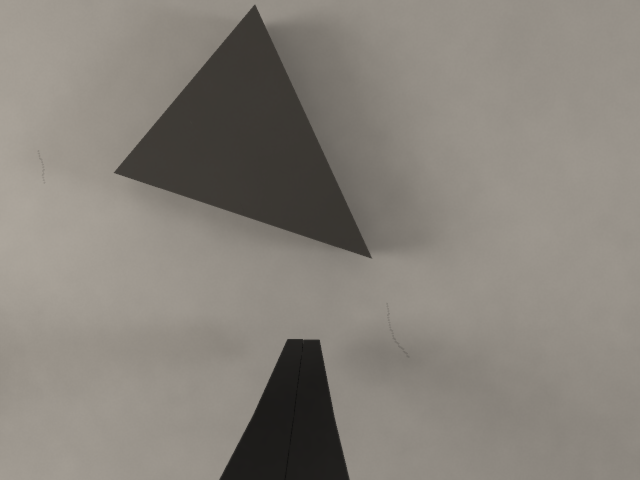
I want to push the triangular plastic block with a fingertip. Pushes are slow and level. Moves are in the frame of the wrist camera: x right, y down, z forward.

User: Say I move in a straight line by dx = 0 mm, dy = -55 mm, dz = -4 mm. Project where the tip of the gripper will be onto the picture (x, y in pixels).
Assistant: [303, 185]

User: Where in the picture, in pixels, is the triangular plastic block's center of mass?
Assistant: [251, 149]

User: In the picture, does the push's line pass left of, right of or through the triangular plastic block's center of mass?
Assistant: Right of it

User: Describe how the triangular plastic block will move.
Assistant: It slides, and turns counterclockwise by about 25° (seen from above).

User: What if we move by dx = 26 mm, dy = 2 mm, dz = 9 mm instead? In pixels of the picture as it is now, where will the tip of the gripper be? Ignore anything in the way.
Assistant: [379, 353]
